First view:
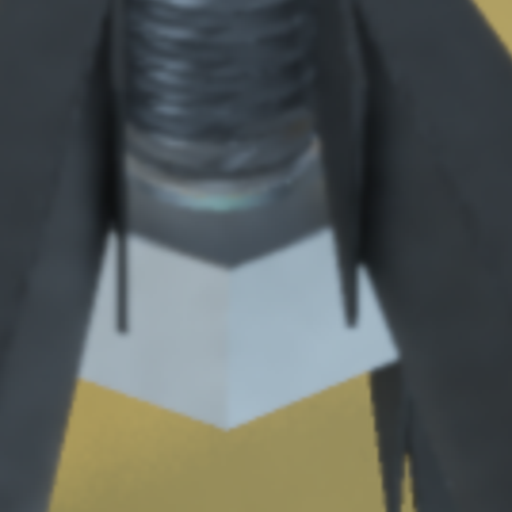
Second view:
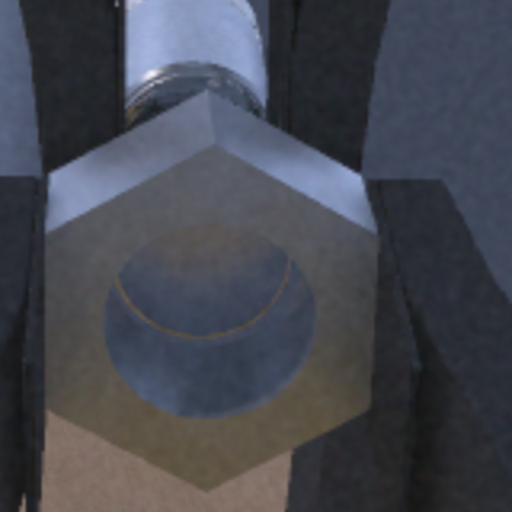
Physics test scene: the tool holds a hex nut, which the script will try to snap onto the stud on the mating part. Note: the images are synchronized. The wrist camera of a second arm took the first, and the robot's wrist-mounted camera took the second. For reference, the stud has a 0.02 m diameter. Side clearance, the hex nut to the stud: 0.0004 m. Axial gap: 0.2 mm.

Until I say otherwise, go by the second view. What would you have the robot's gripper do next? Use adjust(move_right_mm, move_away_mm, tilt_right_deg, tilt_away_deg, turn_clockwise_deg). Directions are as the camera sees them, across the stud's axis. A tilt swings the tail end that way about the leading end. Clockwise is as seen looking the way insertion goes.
adjust(-0.3, 0.2, 0, 0, 0)
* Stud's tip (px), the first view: [216, 137]
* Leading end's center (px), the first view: [218, 140]
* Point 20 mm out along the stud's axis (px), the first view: [214, 317]
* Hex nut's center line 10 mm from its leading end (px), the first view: [217, 232]
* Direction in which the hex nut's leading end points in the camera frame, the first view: [0.00, -0.89, -0.46]
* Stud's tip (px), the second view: [201, 257]
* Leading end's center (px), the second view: [204, 256]
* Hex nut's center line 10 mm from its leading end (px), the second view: [207, 294]
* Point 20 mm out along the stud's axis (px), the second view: [208, 337]
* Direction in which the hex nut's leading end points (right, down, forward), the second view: [-0.04, -0.34, 0.94]
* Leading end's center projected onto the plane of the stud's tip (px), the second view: [203, 255]
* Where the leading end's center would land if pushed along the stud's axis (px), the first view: [218, 138]
